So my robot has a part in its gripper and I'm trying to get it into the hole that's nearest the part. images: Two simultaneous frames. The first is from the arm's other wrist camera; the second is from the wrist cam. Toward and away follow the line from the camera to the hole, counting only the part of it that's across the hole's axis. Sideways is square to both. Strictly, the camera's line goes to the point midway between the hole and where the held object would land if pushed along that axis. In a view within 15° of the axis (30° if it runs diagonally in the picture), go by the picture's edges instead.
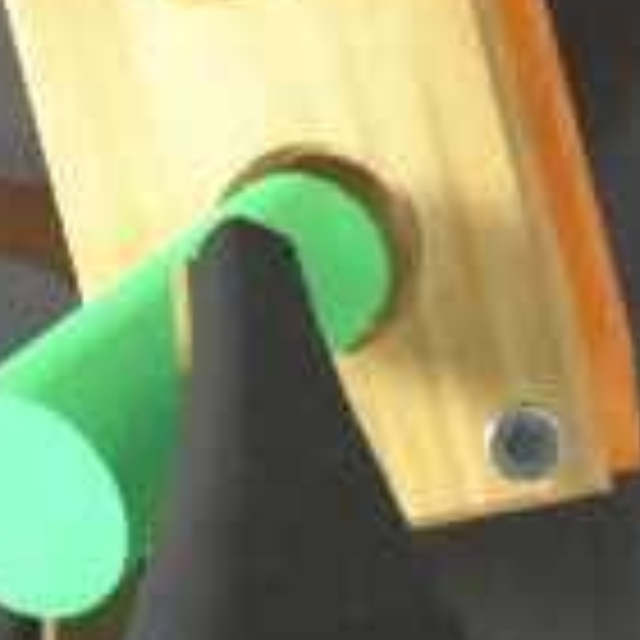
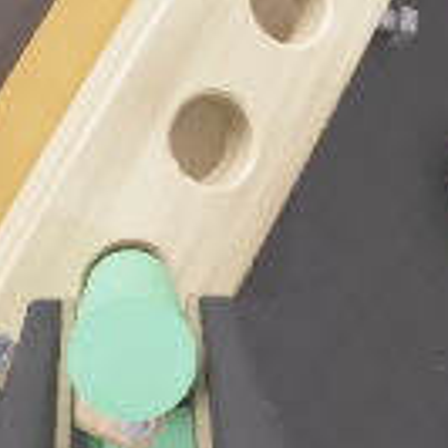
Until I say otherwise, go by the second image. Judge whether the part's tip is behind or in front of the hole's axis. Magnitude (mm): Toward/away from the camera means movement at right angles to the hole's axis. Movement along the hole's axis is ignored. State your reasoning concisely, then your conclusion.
Tip at (130, 295), hole at (129, 292)
Gap along the axis ≈ 2.6 mm
Pushed straight in, it lands at (125, 292)
Its miss has a component of 4.0 px toward the viewer
Scale that way ≈ 5.57 px/mm
Offset = 4.0 / 5.57 = 0.7 mm
So: 0.7 mm in front

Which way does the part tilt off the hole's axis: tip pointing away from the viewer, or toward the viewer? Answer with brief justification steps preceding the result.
Tip at (130, 295)
30 mm back along its center line: (131, 335)
If it were straight, that would be at (209, 330)
The difference has a component of 62.9 px toward the viewer
At about 6.92 px/mm, that's 62.9 / 6.92 = 9.1 mm
Its back end leans asin(9.1 / 30) = 18° that way, so its tip points away from the viewer
So: away

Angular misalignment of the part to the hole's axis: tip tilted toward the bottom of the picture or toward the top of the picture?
up

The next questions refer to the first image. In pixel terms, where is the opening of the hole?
(313, 250)

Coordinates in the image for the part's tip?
(301, 261)

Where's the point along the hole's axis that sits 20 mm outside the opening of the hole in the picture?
(266, 277)

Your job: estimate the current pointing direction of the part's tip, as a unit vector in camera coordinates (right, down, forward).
[0.46, -0.32, 0.83]

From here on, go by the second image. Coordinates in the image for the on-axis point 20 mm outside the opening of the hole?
(177, 313)

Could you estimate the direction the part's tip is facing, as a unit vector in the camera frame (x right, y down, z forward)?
[-0.01, -0.12, 0.99]

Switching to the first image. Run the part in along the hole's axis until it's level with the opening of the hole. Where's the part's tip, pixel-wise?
(307, 258)

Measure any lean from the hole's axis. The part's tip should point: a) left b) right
a

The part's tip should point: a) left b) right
a

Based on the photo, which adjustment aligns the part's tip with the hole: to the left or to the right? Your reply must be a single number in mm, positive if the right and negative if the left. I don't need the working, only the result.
0.5
